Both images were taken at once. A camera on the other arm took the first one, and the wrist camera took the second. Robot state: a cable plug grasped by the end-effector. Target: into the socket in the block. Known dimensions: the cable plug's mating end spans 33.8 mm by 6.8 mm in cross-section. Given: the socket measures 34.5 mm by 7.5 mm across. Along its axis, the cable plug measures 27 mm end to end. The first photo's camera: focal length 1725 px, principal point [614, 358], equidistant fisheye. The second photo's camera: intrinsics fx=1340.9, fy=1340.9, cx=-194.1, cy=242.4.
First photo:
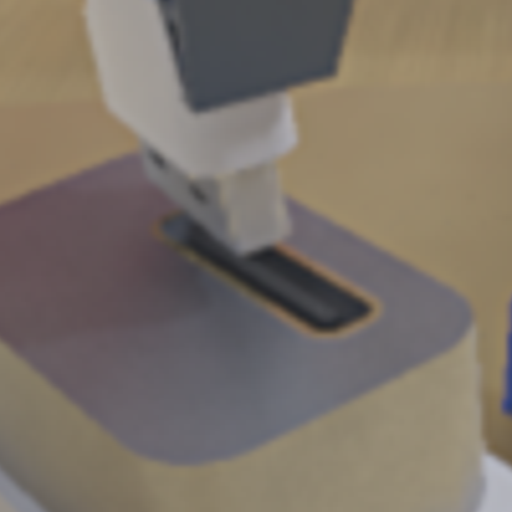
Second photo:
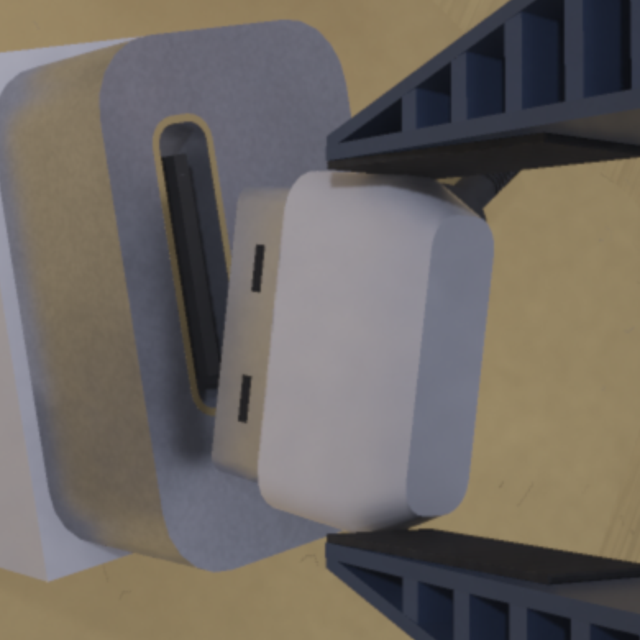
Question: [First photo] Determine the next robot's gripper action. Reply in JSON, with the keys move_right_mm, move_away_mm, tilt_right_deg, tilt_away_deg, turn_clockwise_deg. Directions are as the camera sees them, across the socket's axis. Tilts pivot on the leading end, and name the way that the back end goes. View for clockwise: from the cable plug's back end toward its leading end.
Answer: {"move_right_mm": 4.1, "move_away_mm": -6.8, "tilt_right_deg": 5, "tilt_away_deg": -6, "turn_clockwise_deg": -12}
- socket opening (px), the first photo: [260, 266]
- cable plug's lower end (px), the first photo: [214, 202]
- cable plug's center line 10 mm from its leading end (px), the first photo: [194, 118]
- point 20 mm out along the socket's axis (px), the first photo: [238, 98]
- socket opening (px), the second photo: [201, 264]
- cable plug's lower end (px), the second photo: [243, 329]
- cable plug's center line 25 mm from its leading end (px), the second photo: [432, 363]
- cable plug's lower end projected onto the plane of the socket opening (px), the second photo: [213, 328]
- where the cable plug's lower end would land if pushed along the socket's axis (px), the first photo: [219, 242]
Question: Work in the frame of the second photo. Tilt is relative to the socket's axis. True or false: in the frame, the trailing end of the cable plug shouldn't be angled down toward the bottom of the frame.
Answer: True
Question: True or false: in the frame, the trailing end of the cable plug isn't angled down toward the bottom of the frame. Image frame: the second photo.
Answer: False
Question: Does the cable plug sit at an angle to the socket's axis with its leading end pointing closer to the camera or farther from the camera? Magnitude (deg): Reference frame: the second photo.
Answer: closer, 2.5°
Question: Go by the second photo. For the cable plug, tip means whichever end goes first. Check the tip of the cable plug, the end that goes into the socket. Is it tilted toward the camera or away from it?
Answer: Toward the camera
